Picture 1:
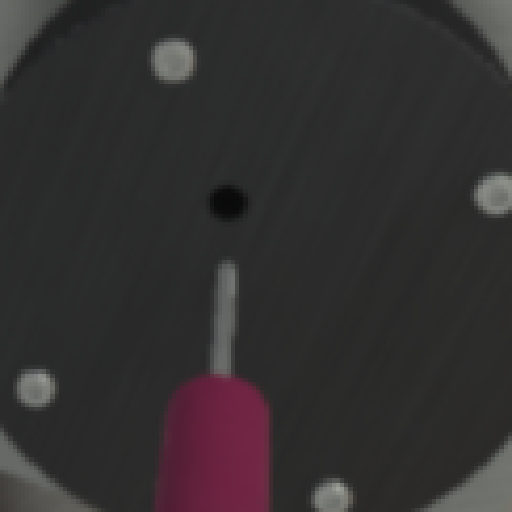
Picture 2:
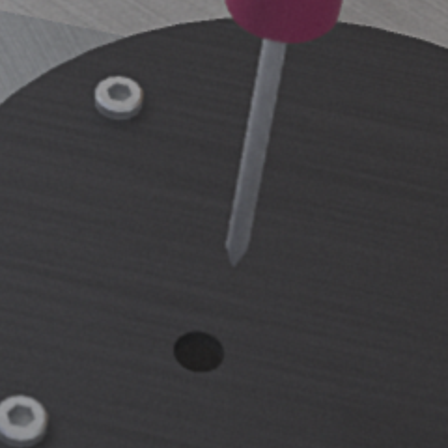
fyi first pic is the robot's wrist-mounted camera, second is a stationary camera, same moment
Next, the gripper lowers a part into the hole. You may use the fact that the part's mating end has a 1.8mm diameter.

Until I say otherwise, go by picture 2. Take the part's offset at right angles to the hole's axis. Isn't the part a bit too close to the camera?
No

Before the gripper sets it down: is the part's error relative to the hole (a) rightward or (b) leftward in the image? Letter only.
a

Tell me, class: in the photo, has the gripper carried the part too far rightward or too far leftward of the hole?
It has carried it too far rightward.

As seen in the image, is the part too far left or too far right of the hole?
Too far right
